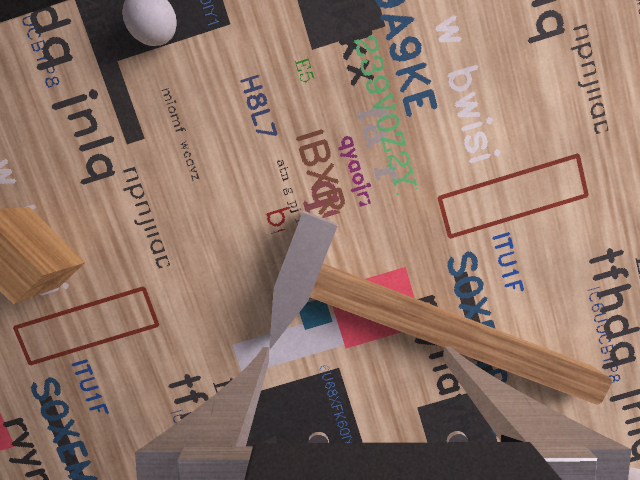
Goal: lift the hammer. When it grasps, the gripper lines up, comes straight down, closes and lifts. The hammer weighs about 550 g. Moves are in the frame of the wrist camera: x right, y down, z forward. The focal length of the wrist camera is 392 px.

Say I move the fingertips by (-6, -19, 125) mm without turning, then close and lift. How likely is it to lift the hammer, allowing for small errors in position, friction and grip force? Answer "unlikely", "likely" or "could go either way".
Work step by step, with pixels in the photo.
Open fingertips: (282, 282) and (384, 281)
Their height above the table: 16 mm
Way in: a finger hits the hammer at (281, 281).
Answer: unlikely

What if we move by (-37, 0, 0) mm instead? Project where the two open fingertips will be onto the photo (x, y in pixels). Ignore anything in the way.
(185, 353) and (360, 353)

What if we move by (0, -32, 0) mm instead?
(268, 282) and (443, 282)
